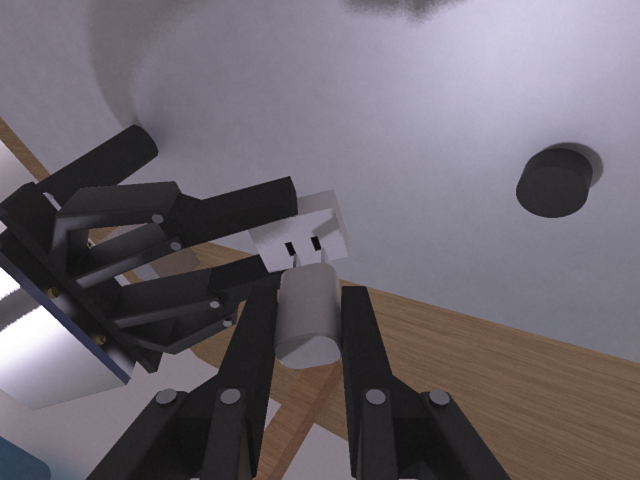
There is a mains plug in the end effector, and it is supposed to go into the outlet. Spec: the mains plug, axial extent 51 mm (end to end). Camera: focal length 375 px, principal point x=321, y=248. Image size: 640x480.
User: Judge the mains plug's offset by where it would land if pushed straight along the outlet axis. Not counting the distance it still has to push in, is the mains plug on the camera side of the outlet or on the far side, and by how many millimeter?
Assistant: On the camera side, 2.2 mm.

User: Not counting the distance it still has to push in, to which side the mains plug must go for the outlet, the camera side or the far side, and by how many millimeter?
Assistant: To the far side, 2.2 mm.

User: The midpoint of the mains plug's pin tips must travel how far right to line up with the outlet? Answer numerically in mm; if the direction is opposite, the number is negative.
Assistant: -4.0

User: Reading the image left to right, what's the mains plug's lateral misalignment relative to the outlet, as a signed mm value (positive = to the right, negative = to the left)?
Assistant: +4.0 mm

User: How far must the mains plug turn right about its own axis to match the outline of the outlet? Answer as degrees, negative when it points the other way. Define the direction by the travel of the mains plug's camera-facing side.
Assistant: 0

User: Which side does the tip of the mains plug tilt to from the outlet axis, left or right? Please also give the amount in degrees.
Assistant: 2° left

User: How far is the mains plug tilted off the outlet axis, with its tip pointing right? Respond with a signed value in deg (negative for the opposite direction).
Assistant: -2

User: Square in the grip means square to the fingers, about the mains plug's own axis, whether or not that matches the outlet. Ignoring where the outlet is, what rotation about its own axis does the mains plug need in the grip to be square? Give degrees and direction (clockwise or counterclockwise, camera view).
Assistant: 17° clockwise

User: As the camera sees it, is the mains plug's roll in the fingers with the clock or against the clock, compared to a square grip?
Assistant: against the clock

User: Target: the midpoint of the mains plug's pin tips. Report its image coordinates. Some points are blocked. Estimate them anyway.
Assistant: x=311, y=255

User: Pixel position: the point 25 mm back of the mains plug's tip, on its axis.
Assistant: x=309, y=296

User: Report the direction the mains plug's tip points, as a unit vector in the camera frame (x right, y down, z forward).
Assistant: [0.00, -0.64, 0.77]

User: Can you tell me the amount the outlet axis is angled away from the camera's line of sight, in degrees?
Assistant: 38

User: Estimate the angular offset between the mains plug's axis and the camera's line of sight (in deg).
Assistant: 41

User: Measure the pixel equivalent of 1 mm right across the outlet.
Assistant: 2.1

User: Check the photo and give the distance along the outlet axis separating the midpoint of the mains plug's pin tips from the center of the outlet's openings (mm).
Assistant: 8.8

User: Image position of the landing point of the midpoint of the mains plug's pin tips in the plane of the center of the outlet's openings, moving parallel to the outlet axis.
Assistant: x=312, y=243

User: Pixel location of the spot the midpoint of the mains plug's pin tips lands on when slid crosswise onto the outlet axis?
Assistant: x=302, y=258

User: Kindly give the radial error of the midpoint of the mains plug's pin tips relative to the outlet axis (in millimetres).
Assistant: 4.5
